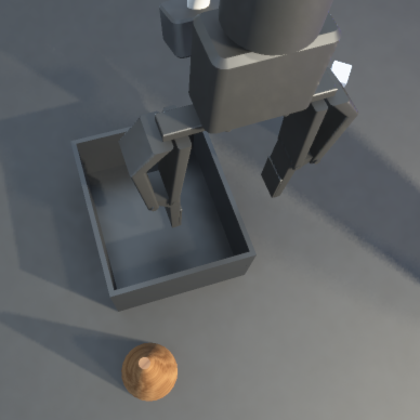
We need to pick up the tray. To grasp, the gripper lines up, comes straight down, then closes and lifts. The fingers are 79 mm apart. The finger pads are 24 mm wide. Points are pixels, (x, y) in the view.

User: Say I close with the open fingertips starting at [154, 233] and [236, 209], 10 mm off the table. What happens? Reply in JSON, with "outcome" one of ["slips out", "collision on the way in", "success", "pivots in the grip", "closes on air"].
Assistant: {"outcome": "success"}
